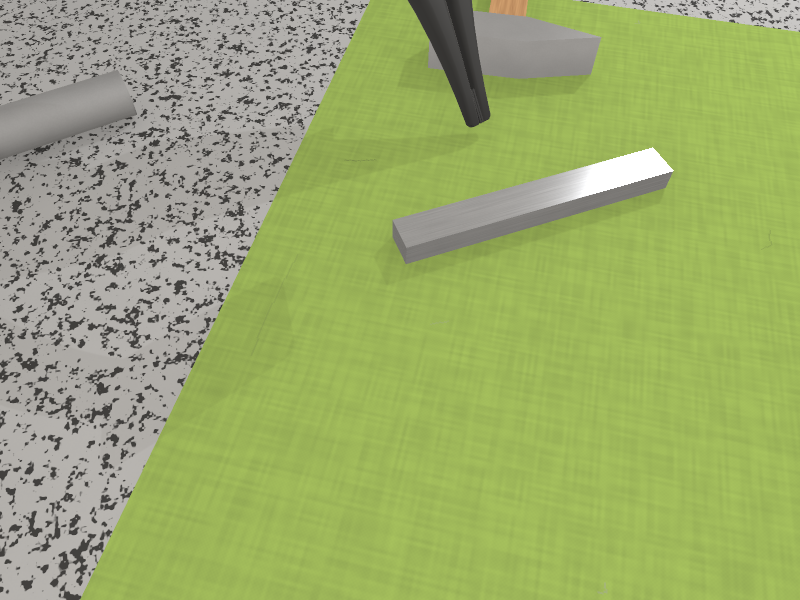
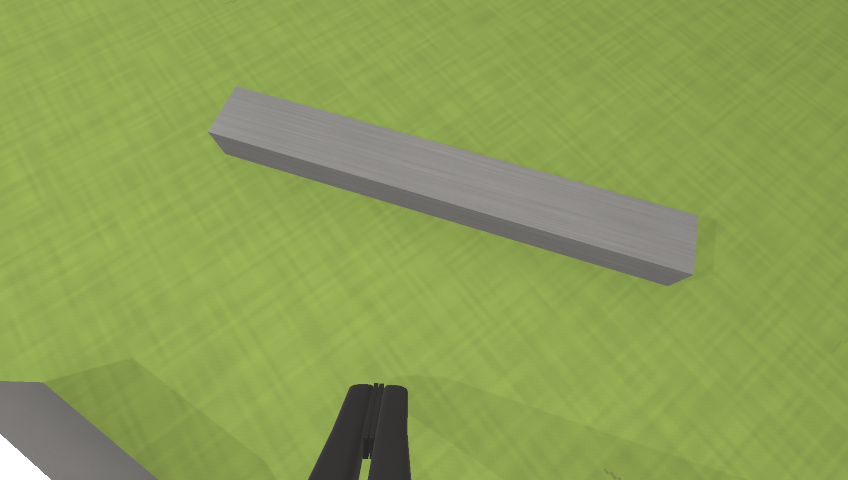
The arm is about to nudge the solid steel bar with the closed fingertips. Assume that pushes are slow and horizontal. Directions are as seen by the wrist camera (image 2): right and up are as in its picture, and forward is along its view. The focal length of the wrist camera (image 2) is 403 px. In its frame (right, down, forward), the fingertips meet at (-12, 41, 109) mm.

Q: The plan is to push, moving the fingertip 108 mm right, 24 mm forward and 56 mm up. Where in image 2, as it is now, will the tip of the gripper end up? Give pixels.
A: (714, 194)

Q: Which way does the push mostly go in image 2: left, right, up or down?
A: right

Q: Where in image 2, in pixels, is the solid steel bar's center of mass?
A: (444, 182)

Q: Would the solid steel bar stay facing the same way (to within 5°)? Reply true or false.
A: false

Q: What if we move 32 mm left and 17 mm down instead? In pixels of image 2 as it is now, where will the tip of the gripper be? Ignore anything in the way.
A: (259, 454)
